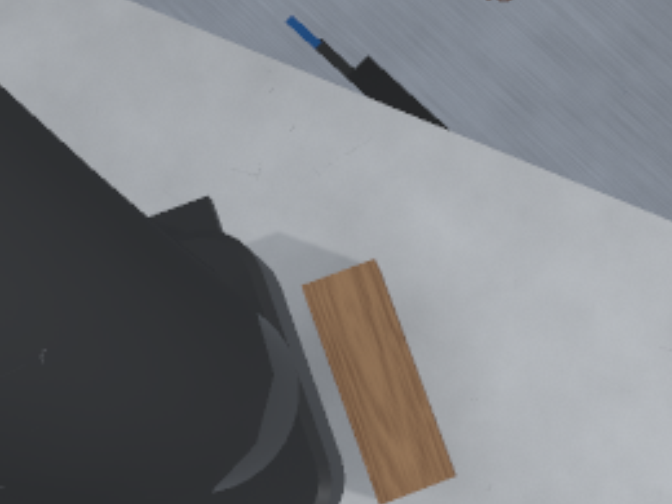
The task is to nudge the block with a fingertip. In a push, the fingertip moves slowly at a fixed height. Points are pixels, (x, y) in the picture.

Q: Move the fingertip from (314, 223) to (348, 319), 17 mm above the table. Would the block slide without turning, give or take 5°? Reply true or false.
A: true
